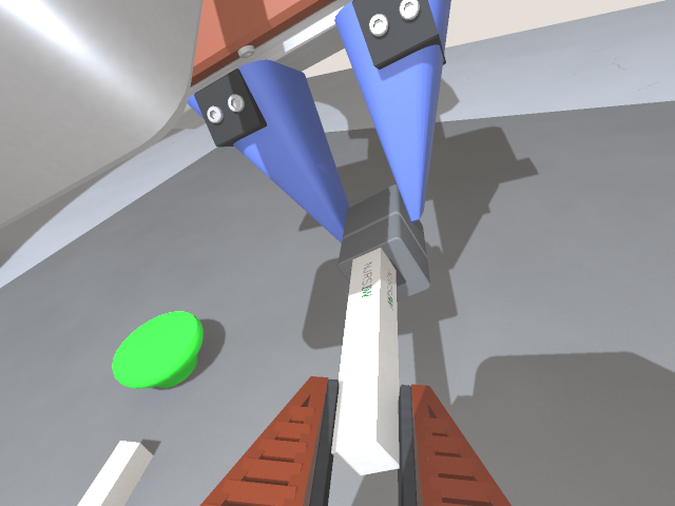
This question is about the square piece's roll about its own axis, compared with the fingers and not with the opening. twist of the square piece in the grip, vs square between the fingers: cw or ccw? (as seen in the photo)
ccw
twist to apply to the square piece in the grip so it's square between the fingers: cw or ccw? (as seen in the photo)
cw
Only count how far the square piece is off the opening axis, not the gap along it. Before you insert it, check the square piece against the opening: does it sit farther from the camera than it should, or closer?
Closer
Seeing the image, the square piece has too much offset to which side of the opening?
The left
